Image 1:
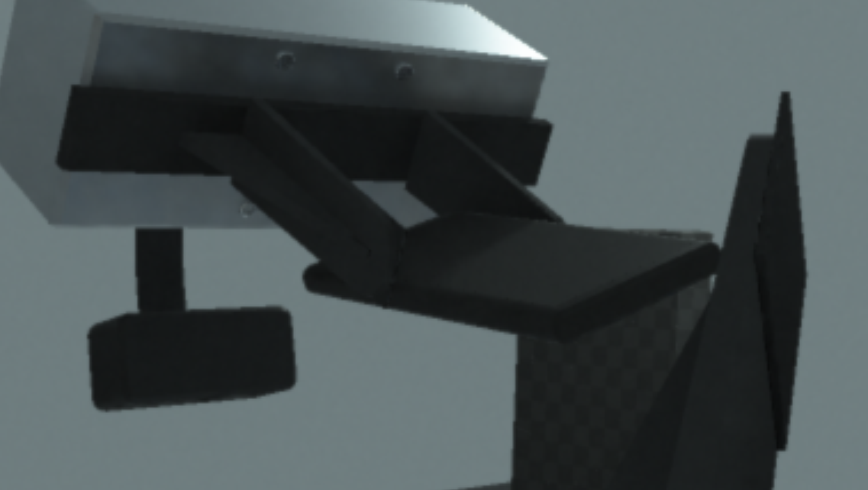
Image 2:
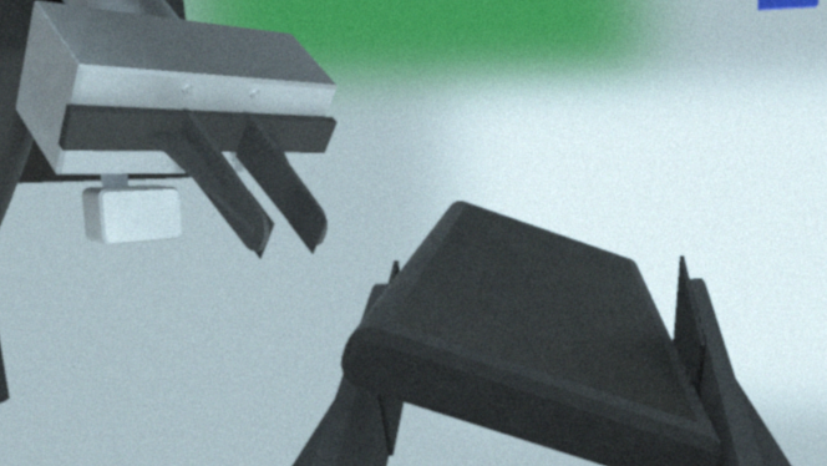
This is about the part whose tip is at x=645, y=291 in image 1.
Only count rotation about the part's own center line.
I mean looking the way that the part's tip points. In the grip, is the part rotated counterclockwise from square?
no
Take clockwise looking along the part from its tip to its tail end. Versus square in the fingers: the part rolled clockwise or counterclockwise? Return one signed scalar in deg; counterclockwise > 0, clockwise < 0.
20
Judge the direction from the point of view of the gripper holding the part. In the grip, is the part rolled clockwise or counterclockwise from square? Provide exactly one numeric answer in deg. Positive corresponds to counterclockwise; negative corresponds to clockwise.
-20
